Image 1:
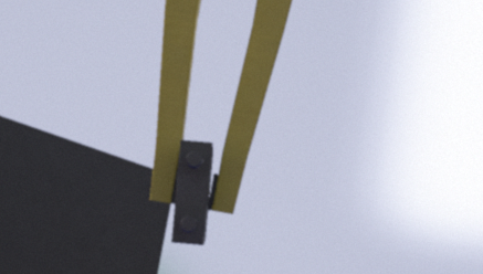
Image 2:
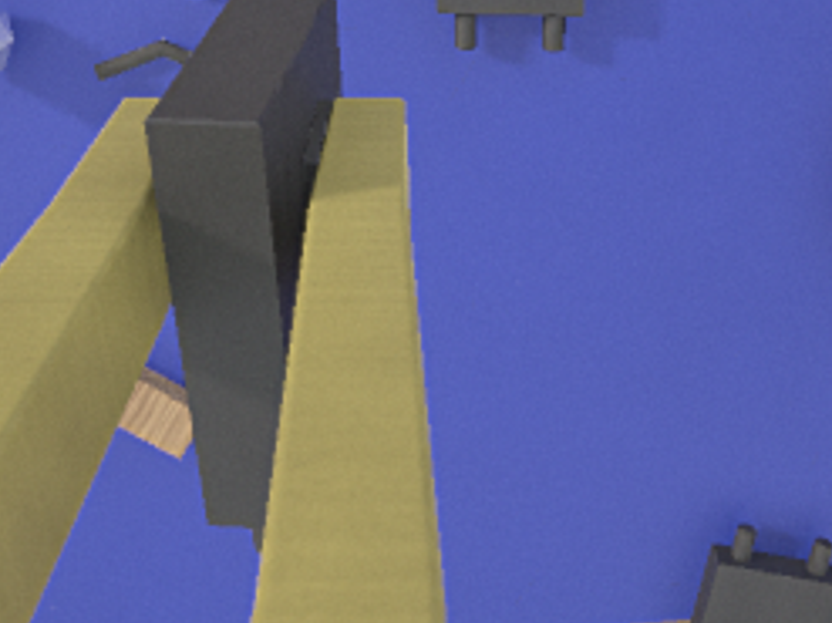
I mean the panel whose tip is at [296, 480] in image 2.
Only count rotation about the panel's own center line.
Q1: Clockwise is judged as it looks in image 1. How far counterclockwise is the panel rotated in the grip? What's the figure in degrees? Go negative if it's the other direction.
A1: 5
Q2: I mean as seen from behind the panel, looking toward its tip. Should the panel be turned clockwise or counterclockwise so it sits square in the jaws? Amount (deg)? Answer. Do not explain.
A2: counterclockwise, 5°
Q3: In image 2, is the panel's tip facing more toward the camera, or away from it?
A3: away
